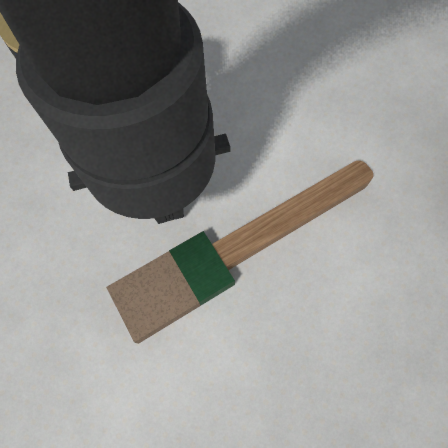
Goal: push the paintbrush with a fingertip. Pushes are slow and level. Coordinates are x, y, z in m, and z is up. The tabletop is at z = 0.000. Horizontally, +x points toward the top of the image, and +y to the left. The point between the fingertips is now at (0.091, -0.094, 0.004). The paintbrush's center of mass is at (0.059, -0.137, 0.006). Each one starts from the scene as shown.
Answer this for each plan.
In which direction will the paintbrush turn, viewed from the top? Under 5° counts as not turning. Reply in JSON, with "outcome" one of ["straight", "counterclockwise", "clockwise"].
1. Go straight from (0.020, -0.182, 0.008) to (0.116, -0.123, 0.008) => {"outcome": "counterclockwise"}
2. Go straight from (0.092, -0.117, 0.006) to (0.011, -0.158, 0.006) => {"outcome": "counterclockwise"}
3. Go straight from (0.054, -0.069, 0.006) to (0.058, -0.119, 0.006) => {"outcome": "counterclockwise"}
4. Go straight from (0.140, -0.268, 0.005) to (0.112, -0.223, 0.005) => {"outcome": "straight"}
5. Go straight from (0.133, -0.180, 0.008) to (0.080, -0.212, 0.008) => {"outcome": "clockwise"}
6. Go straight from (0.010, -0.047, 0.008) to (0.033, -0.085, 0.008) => {"outcome": "straight"}
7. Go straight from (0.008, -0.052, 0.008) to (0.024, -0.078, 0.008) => {"outcome": "straight"}
